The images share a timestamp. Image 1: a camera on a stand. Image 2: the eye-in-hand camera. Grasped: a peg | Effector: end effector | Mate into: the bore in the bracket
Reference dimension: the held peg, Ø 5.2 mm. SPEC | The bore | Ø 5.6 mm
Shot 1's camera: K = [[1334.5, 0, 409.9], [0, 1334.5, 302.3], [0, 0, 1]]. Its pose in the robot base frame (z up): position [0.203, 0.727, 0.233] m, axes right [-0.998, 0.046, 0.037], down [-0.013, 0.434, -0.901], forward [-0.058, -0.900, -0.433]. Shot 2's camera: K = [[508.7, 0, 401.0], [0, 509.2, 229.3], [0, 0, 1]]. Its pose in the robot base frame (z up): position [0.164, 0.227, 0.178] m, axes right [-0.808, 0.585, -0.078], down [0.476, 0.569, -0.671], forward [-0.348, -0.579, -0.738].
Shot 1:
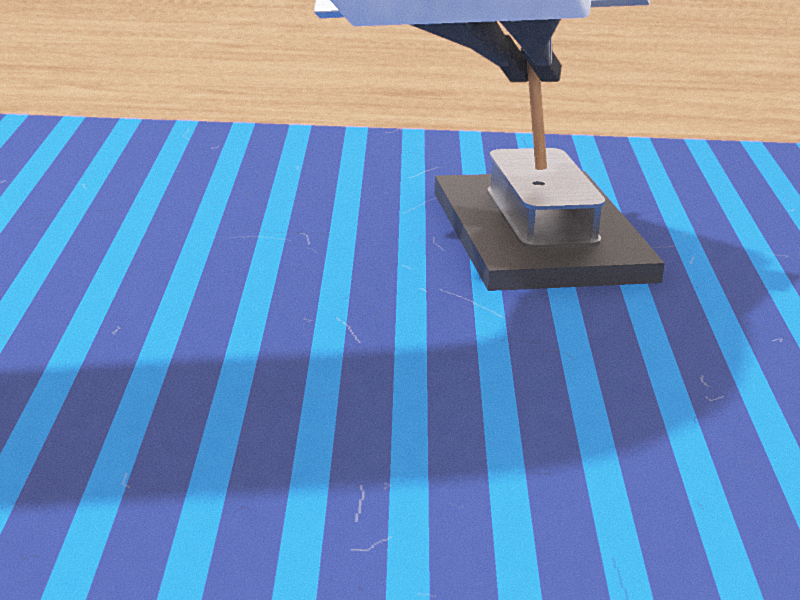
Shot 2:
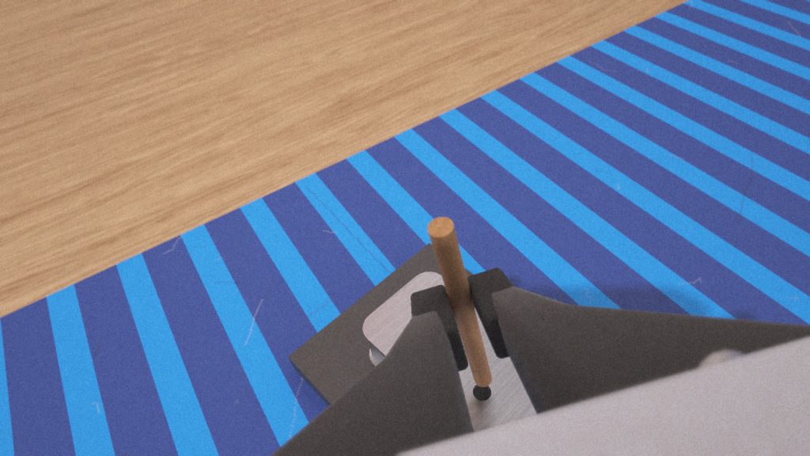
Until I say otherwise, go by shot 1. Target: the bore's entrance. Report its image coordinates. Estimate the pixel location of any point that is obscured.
(538,183)
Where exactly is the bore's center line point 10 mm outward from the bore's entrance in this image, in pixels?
(540,161)
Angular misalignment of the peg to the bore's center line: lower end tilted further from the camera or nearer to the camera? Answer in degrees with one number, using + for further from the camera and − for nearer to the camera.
-3
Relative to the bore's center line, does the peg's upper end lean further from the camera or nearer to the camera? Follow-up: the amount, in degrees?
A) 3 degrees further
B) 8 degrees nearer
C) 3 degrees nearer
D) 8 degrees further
A
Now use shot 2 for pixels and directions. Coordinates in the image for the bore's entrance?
(482,391)
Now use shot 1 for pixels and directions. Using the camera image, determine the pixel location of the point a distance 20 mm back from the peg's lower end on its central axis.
(537,123)
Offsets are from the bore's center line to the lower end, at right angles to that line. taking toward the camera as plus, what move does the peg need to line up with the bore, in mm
+1 mm
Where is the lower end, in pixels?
(541,168)
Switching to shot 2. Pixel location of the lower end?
(483,378)
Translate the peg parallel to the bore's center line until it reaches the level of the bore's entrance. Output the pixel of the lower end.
(482,388)
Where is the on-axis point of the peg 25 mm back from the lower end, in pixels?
(471,337)
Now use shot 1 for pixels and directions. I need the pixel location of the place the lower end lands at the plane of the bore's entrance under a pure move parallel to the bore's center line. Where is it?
(539,182)
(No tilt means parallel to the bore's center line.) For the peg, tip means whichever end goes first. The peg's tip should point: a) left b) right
a
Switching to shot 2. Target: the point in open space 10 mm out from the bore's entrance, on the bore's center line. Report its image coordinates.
(483,376)
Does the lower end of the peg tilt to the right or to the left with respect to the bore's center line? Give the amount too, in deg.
Right, 9 degrees
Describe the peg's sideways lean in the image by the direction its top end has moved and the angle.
Left, 9°
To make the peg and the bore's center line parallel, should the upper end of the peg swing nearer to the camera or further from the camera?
Further
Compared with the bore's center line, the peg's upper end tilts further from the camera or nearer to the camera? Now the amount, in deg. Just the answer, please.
Nearer, 3 degrees
